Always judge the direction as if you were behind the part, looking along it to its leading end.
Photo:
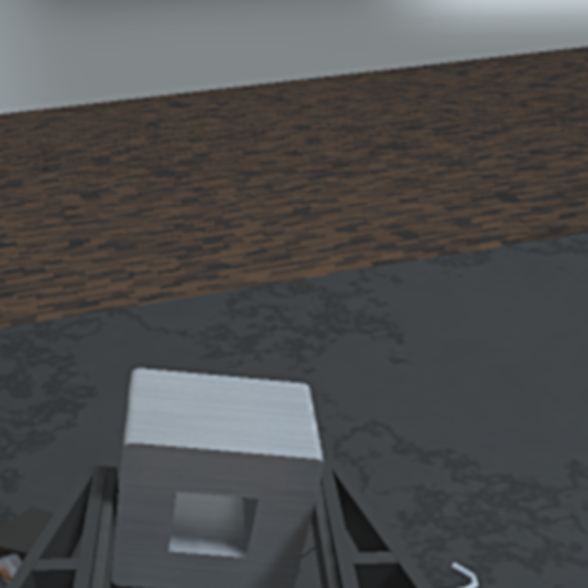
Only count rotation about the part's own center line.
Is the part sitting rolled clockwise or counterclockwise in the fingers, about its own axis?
clockwise
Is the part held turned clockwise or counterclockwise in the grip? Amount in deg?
clockwise, 8.0 deg
